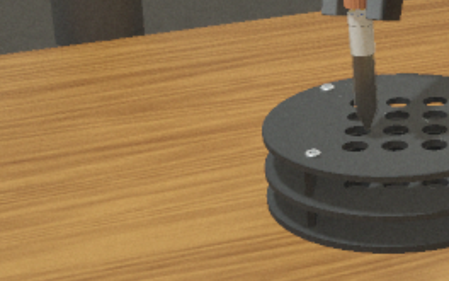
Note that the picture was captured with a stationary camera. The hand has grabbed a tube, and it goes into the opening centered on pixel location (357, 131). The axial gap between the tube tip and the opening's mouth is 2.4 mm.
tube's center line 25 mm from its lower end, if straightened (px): (365, 70)
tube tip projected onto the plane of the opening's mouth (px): (368, 135)
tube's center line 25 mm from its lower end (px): (364, 70)
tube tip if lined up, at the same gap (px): (357, 125)
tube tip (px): (368, 129)
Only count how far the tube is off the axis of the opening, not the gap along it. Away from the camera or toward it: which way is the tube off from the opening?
toward
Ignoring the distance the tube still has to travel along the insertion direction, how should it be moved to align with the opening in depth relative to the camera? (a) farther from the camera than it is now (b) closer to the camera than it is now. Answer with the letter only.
a
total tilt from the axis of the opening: 1°
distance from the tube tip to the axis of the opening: 6.4 mm
